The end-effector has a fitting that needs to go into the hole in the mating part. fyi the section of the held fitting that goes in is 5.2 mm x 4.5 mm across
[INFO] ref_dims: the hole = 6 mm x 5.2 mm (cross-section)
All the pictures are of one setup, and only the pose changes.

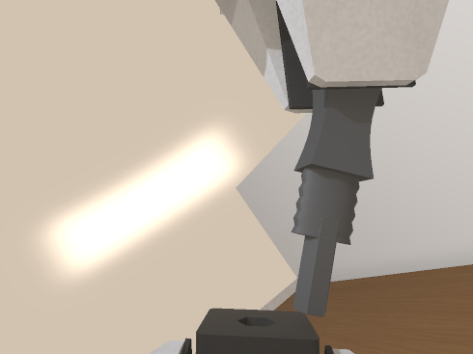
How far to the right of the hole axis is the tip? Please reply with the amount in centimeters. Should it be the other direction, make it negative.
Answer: 0.79
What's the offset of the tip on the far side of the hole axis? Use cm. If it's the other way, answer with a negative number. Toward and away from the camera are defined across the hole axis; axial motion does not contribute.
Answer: -0.15
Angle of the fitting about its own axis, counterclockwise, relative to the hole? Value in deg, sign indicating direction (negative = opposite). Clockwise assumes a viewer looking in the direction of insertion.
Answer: 14.0
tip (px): (308,311)
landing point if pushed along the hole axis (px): (309,327)
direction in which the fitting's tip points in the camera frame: [-0.21, 0.97, -0.15]
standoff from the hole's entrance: 0.22 cm

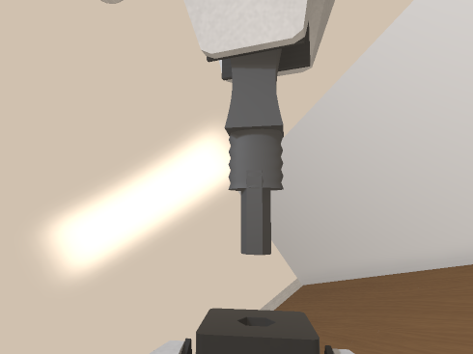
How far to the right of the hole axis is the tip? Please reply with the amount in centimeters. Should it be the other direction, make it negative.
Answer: 0.00
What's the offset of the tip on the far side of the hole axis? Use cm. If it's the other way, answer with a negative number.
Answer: 0.24
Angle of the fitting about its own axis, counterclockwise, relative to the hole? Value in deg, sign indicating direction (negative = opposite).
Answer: -4.9
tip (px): (255,254)
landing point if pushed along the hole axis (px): (256,317)
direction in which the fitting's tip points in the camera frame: [-0.01, 0.99, -0.16]
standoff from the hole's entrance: 1.02 cm

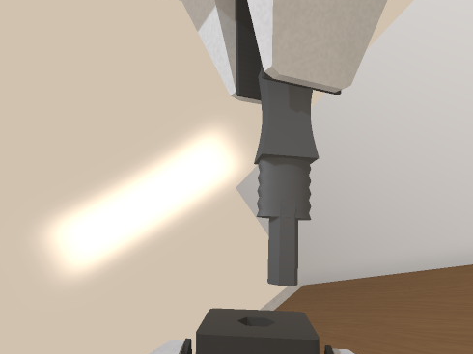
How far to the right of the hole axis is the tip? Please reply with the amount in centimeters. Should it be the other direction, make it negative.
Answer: 0.43
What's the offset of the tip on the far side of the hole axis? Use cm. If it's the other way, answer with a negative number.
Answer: 0.31
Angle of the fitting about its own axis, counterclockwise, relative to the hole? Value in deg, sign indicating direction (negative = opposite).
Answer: 11.2
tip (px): (282,284)
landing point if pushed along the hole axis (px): (283,317)
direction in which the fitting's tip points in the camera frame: [-0.06, 0.98, -0.21]
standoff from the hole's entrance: 0.53 cm

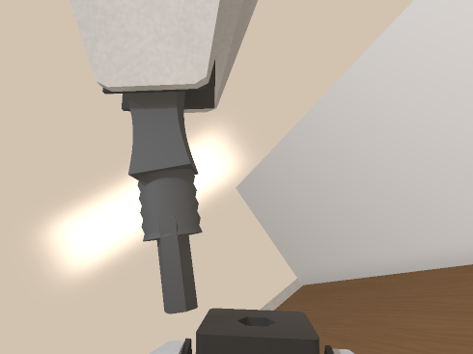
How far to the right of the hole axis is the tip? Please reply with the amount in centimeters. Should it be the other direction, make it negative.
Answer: -1.16
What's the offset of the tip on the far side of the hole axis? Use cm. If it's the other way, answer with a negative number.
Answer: -0.28
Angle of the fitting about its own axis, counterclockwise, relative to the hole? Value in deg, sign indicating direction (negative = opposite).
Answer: 0.0
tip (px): (181,310)
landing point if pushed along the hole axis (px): (180,325)
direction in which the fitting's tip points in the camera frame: [0.15, 0.96, -0.22]
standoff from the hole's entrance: 0.21 cm

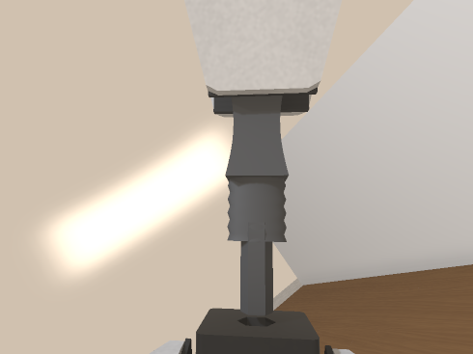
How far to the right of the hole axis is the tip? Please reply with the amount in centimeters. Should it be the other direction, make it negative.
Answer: 0.00
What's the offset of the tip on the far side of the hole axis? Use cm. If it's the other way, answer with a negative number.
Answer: -0.01
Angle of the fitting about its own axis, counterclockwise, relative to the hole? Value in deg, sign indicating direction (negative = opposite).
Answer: 0.0
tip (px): (256,312)
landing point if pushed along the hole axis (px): (256,321)
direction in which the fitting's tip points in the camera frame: [-0.02, 0.99, -0.16]
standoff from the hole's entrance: 0.14 cm

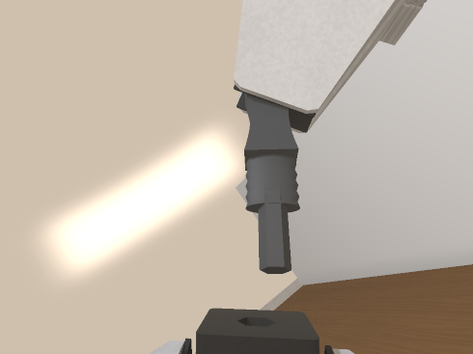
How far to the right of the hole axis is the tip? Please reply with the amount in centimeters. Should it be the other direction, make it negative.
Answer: 0.31
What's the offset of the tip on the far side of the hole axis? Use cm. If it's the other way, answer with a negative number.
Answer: 0.05
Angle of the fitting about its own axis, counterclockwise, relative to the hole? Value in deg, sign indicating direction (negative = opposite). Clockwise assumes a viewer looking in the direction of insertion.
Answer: -0.2
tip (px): (275,270)
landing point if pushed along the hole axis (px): (276,321)
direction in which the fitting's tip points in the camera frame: [-0.04, 0.86, -0.51]
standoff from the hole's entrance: 0.78 cm

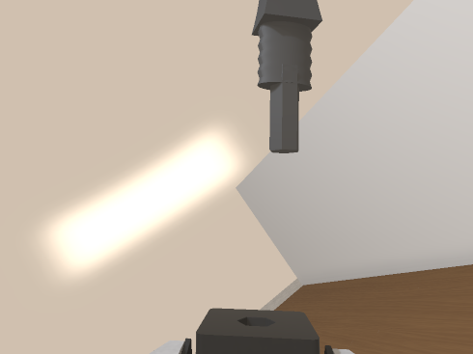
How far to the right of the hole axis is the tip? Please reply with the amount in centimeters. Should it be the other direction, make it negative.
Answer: 0.48
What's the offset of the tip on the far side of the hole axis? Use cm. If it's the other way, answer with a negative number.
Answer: 0.00
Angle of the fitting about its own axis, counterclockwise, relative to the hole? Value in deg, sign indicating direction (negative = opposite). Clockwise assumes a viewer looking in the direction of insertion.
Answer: 17.1
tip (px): (284,151)
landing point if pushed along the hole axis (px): (287,323)
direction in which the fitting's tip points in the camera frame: [-0.02, 1.00, -0.06]
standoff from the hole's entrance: 2.73 cm

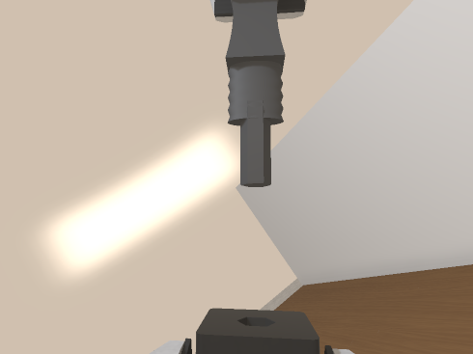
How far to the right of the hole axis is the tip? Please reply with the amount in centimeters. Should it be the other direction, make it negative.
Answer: 0.00
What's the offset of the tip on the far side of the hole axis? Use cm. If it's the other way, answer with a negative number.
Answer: 0.00
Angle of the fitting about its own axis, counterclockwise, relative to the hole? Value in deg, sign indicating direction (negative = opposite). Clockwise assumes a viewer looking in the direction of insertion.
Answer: 0.0
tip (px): (255,185)
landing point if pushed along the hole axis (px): (256,321)
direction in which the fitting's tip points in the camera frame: [-0.01, 0.99, -0.16]
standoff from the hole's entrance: 2.16 cm
